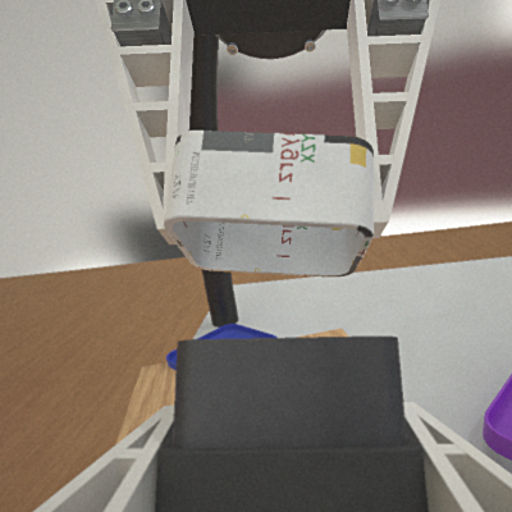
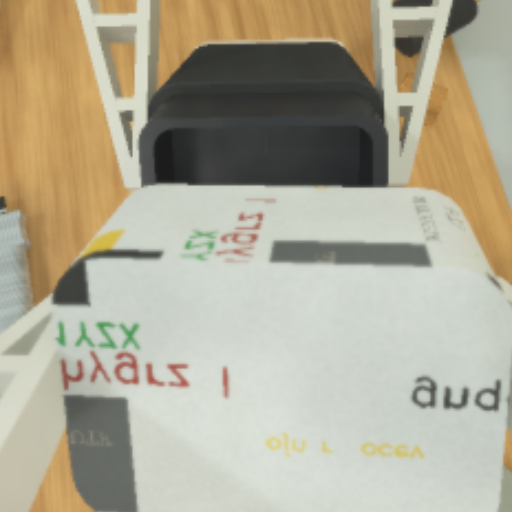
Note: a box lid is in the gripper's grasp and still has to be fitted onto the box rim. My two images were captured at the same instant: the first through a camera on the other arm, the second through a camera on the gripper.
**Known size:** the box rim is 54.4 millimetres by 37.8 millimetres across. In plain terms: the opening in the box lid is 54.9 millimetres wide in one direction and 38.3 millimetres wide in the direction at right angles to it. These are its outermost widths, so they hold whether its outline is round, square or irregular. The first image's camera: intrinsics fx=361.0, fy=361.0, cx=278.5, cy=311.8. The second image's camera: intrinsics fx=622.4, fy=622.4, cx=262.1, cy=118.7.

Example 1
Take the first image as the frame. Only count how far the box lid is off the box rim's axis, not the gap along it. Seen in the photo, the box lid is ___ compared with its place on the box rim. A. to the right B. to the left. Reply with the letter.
B
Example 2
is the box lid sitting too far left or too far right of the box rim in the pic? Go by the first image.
too far left
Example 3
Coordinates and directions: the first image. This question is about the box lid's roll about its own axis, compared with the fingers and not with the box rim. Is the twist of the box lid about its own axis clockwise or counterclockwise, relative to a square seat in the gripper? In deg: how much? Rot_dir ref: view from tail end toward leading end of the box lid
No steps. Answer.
0.0°
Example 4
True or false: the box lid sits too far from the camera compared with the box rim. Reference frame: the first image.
True
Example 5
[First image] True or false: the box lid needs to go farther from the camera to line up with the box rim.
False
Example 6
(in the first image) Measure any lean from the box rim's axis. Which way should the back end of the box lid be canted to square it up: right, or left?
It should be canted left.
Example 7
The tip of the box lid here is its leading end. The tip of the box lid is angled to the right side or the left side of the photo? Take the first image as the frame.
It is angled to the left side.
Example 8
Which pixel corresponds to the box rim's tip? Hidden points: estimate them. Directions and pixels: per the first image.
x=287, y=347
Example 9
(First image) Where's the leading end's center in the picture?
x=269, y=252
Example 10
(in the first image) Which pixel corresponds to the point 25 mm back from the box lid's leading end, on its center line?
x=275, y=183
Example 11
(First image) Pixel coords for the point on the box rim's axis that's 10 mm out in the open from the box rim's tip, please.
x=286, y=313
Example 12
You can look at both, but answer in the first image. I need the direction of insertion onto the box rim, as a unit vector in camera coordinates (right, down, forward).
[0.02, 0.97, -0.22]
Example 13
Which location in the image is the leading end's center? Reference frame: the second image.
x=288, y=300
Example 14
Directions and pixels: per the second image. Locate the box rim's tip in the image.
x=264, y=198
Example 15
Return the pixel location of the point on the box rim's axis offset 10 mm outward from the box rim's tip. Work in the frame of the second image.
x=262, y=217
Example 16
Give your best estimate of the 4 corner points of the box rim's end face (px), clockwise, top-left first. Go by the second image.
x=136, y=118, x=389, y=114, x=385, y=274, x=148, y=277
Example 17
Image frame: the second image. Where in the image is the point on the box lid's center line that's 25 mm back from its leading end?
x=276, y=399
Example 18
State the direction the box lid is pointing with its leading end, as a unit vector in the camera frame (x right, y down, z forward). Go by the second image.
[0.10, -0.26, 0.96]
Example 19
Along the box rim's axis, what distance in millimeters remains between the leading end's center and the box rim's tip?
31.8 mm
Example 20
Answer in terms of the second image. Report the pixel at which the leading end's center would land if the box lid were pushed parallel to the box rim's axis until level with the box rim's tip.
x=286, y=225
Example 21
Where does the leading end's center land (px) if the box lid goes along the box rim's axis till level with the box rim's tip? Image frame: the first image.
x=270, y=350
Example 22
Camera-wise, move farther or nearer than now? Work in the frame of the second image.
Nearer
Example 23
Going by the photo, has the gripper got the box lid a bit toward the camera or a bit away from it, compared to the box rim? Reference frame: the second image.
A bit away from the camera, 6.2 mm.
